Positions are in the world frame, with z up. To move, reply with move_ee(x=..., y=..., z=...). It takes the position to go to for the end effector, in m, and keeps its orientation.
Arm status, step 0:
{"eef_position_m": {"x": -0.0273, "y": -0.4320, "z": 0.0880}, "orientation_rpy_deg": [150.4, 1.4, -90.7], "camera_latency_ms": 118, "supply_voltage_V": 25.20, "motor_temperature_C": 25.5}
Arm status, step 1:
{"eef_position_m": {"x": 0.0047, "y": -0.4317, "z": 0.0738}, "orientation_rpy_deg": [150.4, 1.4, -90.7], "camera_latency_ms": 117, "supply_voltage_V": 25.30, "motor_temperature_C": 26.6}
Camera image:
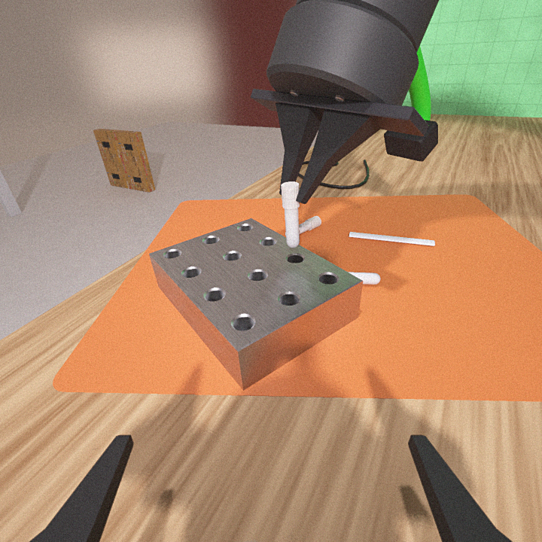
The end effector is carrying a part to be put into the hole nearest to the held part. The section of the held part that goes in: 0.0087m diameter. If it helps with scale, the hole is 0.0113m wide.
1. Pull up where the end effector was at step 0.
{"x": -0.0273, "y": -0.4320, "z": 0.0880}

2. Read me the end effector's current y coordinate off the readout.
-0.4317

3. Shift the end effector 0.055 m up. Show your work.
Now at {"x": 0.0047, "y": -0.4317, "z": 0.0738}
Move by {"x": 0.0000, "y": 0.0000, "z": 0.0550}
x: 0.0047 + 0.0000 = 0.0047
y: -0.4317 + 0.0000 = -0.4317
z: 0.0738 + 0.0550 = 0.1288
Final answer: move_ee(x=0.0047, y=-0.4317, z=0.1288)
